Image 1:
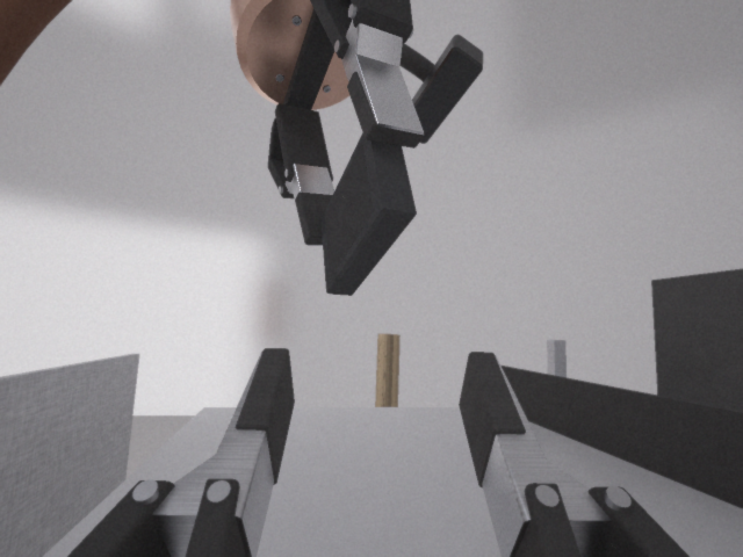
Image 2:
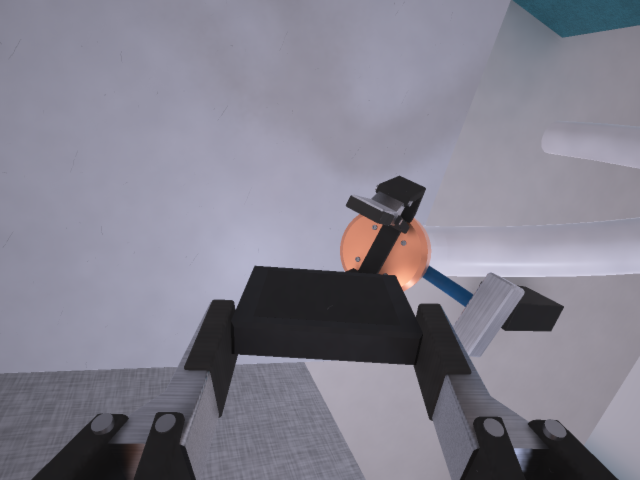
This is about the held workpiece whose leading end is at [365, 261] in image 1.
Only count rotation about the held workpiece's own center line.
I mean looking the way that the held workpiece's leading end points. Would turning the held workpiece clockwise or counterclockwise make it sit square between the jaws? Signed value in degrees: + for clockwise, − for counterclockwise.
-3.0

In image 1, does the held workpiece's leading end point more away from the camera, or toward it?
Toward

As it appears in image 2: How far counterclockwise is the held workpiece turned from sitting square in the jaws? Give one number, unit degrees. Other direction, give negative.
-3.0
